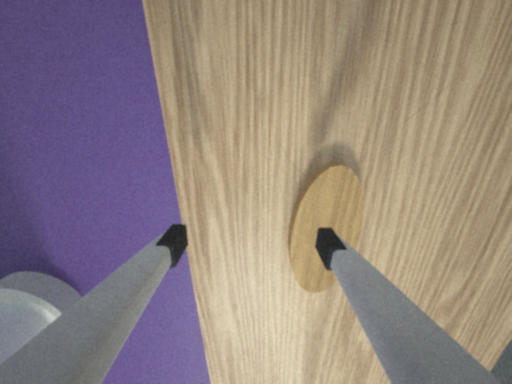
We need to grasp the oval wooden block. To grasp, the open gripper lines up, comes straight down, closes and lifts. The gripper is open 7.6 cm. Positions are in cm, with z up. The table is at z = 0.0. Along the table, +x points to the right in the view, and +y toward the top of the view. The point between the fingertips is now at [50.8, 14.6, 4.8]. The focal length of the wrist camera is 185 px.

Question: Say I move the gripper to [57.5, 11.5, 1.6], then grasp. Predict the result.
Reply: The fingers miss it, and close on air.
